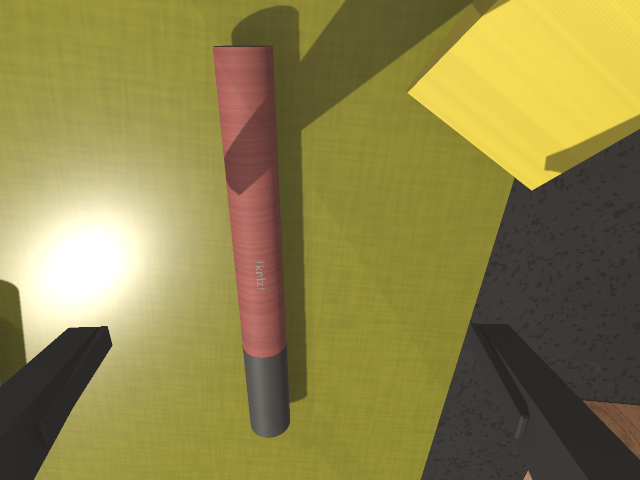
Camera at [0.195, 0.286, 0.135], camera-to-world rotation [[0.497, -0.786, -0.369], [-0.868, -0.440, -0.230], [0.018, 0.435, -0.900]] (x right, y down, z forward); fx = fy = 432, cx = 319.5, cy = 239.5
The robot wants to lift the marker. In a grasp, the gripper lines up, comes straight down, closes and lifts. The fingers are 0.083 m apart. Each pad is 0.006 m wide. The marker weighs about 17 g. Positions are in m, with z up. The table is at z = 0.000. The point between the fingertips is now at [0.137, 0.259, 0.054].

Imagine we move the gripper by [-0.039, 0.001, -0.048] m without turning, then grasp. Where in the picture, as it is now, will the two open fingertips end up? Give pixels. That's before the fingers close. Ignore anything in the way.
[129, 326] and [358, 324]

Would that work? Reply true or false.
true
